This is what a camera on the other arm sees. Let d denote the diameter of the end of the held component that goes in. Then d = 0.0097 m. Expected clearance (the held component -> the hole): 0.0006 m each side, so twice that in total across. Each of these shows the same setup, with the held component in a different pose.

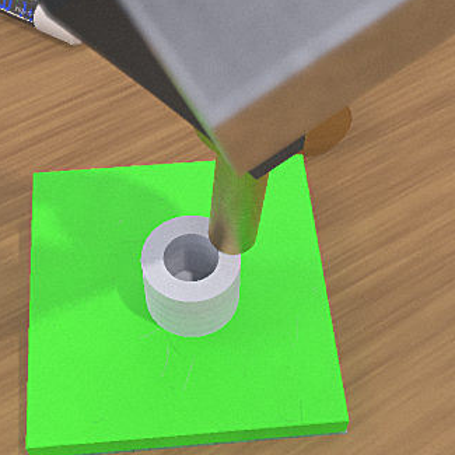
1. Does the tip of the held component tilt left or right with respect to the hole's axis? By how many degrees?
Left, 3.1 degrees
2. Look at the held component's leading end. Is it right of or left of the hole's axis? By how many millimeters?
Right, 8.1 mm
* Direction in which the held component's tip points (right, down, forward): [-0.06, 0.50, 0.86]

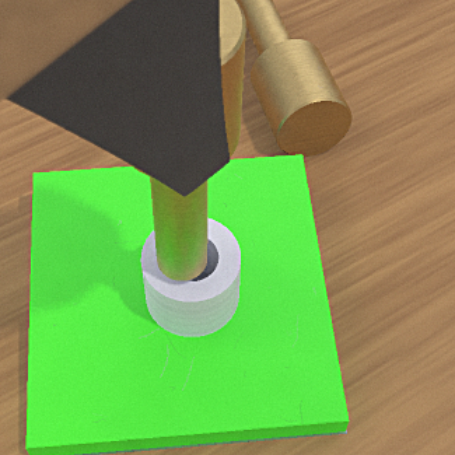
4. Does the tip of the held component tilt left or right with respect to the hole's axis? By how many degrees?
Left, 0.5 degrees
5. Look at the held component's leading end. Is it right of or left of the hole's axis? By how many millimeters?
Left, 1.7 mm
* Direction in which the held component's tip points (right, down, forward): [-0.01, 0.54, 0.84]

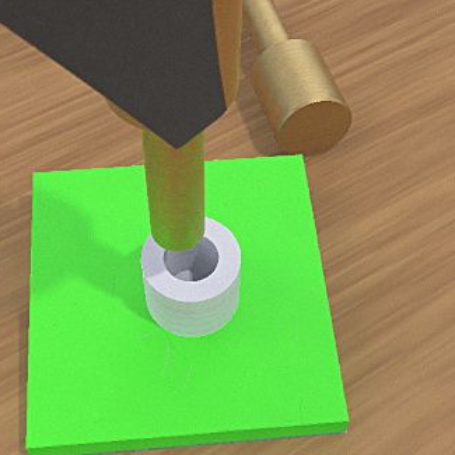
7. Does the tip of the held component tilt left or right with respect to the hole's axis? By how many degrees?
Left, 0.2 degrees
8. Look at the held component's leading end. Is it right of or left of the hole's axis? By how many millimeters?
Left, 2.2 mm
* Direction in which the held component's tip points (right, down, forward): [-0.01, 0.54, 0.84]

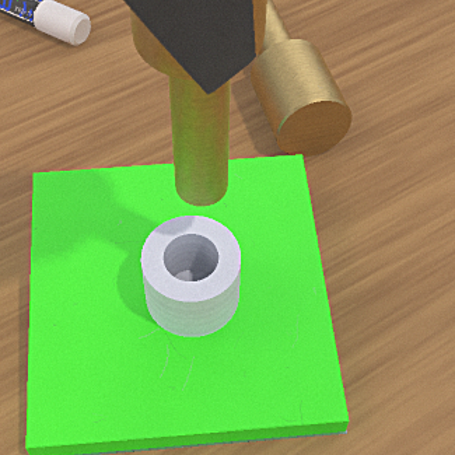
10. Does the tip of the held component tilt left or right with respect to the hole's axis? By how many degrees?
Right, 0.1 degrees
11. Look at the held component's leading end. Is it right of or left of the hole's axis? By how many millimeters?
Right, 2.4 mm
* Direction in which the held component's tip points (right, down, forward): [0.00, 0.54, 0.84]

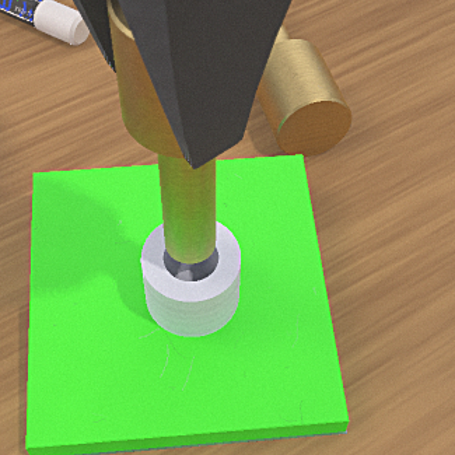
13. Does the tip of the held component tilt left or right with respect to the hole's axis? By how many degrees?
0.0 degrees
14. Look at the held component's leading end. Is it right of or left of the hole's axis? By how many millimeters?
0.0 mm
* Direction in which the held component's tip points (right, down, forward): [-0.01, 0.54, 0.84]

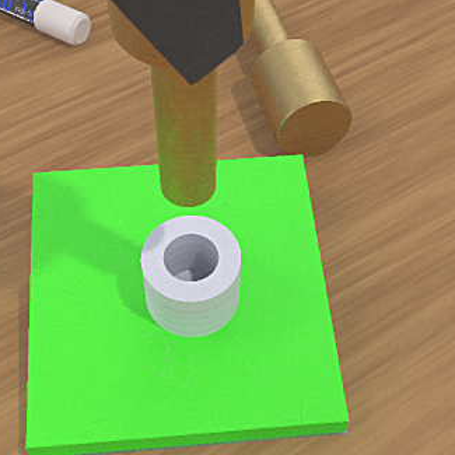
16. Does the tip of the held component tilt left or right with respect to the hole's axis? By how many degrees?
0.0 degrees
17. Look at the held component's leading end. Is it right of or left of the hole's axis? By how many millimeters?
0.0 mm
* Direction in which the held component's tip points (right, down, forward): [-0.01, 0.54, 0.84]
